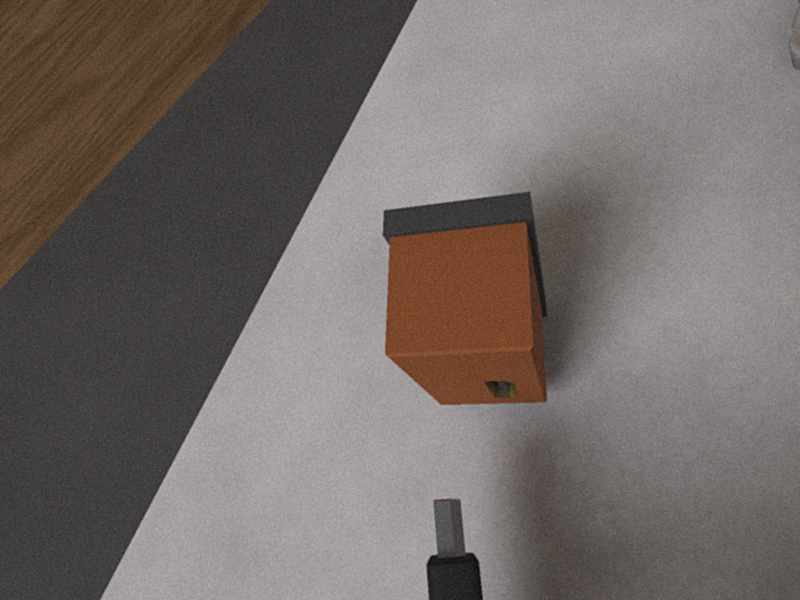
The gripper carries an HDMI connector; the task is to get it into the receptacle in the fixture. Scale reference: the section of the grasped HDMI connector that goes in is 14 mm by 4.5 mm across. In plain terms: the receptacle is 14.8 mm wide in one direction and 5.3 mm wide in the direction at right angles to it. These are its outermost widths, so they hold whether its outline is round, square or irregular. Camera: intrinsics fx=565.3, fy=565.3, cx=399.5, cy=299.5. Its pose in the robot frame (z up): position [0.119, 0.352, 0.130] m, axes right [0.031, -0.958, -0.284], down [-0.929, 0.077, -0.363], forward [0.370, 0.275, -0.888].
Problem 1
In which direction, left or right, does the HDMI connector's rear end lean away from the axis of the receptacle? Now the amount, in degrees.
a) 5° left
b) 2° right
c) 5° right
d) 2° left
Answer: c

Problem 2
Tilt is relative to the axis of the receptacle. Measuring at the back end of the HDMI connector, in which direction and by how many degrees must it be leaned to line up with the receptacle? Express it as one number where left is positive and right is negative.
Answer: +5°

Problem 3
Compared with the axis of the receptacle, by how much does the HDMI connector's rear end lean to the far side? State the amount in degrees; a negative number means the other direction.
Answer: 1

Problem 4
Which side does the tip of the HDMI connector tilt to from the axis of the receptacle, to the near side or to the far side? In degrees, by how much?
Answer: 1° to the near side

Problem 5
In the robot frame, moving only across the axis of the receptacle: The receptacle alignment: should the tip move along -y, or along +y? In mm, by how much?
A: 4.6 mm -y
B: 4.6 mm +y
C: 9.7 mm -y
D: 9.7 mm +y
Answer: C

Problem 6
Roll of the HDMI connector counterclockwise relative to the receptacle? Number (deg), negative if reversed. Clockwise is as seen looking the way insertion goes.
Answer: -12

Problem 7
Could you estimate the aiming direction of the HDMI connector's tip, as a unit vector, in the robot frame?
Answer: [1.00, 0.09, 0.03]

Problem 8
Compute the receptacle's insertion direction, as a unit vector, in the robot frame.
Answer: [1.00, 0.00, 0.00]

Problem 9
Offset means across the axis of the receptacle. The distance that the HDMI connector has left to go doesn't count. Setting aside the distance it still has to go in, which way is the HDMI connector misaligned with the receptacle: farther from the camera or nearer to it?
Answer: Nearer

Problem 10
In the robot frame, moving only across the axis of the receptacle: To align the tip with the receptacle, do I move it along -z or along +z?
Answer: -z

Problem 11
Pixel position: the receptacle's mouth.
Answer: (503, 389)

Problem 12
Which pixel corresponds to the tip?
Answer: (446, 500)

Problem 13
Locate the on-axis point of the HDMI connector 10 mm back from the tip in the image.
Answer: (452, 562)

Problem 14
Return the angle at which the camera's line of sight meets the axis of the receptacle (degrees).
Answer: 77

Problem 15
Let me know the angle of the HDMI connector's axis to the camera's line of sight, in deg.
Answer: 88

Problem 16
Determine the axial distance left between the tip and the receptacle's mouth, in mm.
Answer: 20.7

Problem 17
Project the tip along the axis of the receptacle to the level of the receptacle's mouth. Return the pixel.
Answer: (446, 384)
